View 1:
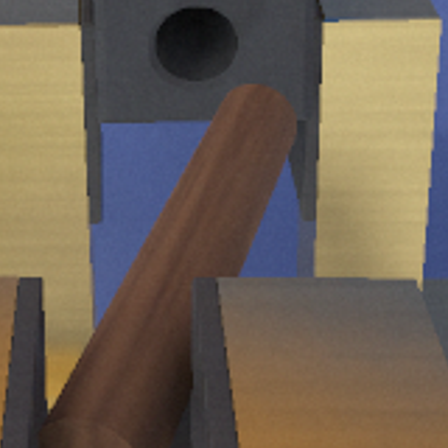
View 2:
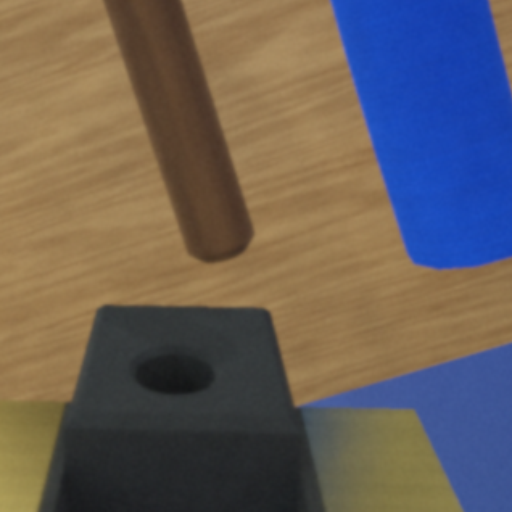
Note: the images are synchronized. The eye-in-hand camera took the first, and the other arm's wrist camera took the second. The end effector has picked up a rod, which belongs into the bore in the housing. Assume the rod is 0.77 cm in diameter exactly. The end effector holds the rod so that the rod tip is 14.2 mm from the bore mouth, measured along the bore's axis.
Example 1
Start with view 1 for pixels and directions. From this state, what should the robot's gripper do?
Tilt the rod's back end 17.4° right and 7.2° away from the camera, pivoting on its tip. Shift the rod 0.0052 m left and 0.0011 m towards the camera. Then guide it straight in.
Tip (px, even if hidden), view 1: (260, 114)
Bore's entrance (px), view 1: (196, 47)
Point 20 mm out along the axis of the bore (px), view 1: (211, 145)
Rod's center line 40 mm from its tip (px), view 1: (141, 363)
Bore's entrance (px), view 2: (175, 368)
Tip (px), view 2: (224, 253)
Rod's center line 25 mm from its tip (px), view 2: (152, 32)
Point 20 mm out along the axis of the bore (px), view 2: (176, 201)
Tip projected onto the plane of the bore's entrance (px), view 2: (221, 370)
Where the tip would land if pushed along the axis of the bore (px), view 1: (245, 48)
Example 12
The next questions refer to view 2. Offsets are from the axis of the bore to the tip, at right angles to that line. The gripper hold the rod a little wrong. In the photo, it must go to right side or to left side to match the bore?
Left side
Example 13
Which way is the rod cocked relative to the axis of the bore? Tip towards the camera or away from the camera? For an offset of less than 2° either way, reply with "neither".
Towards
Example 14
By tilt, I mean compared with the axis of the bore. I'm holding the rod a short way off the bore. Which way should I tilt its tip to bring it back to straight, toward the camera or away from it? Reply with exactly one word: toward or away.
away
